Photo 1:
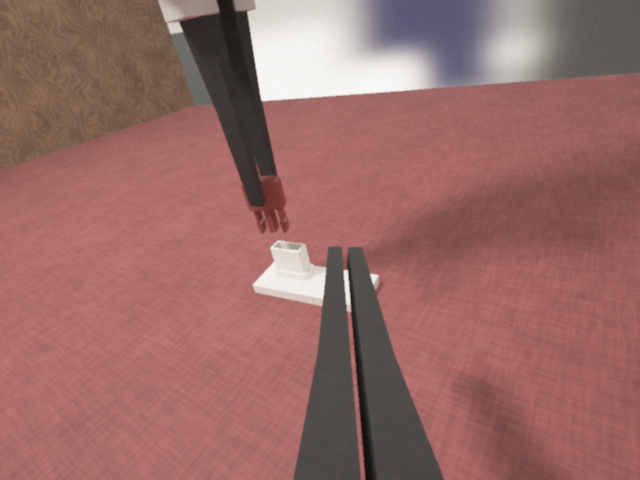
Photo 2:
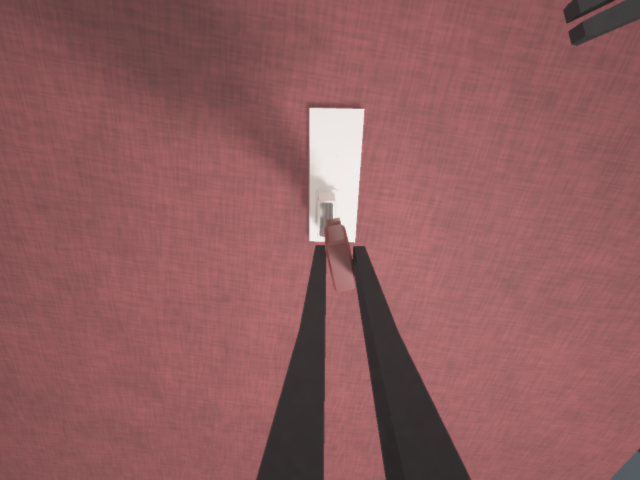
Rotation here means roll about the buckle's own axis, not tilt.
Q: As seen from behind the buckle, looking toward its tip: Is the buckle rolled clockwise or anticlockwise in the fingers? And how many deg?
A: 13° anticlockwise

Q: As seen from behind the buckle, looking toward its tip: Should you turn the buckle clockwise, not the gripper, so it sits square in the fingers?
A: Yes

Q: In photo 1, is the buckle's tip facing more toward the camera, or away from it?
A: Away
